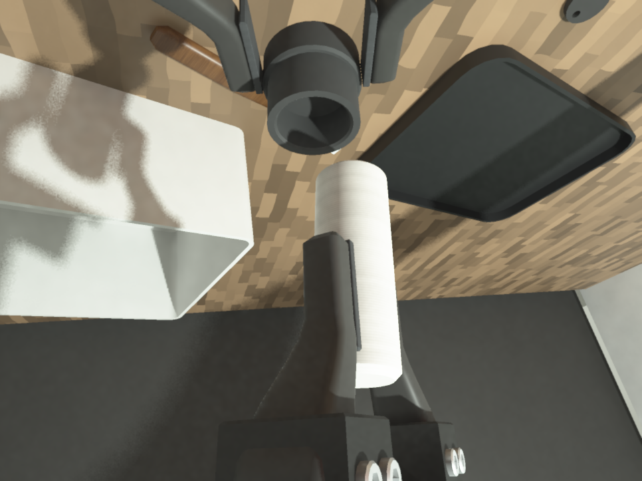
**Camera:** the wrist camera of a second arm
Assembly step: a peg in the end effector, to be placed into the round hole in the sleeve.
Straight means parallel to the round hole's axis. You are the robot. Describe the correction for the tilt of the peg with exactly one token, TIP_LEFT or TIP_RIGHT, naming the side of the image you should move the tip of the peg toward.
TIP_LEFT

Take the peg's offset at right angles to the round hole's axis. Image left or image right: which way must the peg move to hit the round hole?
Image left

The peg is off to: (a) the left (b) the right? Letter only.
b

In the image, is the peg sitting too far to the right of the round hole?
Yes

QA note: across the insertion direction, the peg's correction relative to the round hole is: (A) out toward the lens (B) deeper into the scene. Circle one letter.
A

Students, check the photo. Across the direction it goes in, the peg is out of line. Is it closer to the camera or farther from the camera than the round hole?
Farther

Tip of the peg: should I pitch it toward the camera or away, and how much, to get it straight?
Toward, 3°

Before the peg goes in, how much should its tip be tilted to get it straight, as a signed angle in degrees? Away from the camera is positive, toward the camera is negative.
-3°

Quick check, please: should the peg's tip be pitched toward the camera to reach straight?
Yes
